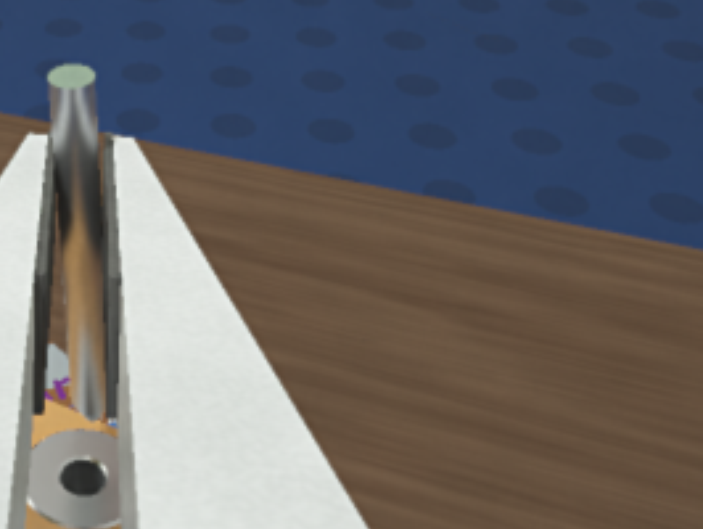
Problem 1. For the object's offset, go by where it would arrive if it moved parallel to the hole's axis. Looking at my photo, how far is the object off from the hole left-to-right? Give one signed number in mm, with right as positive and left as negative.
+1 mm

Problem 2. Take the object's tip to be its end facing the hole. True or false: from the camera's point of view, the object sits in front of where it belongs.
False

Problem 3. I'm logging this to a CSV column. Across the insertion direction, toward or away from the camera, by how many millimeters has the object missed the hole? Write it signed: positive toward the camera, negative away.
-6

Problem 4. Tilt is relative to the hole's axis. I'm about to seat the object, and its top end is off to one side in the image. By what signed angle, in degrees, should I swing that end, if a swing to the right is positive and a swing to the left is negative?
2°

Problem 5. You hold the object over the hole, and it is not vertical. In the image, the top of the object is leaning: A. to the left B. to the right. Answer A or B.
A
